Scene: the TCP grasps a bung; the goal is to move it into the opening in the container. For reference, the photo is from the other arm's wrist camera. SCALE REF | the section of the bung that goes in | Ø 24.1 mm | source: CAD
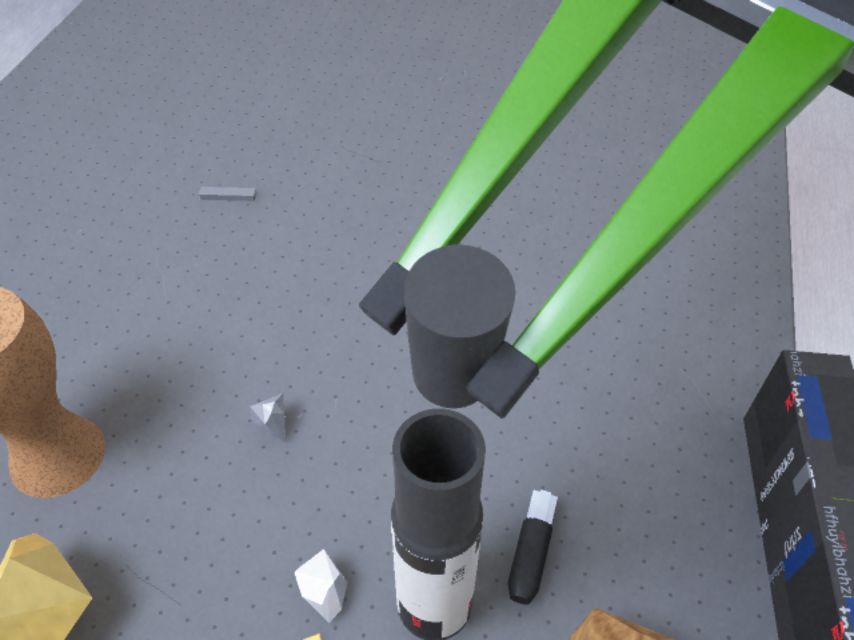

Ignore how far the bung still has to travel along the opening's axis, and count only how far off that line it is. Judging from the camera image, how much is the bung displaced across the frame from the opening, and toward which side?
3.2 mm toward the right
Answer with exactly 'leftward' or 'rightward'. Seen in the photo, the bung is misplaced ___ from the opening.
rightward
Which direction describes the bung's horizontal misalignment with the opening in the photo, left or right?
Right
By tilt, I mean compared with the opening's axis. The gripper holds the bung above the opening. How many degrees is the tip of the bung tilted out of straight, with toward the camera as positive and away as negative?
-8°
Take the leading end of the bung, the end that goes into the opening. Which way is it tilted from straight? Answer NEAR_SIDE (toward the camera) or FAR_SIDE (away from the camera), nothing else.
FAR_SIDE
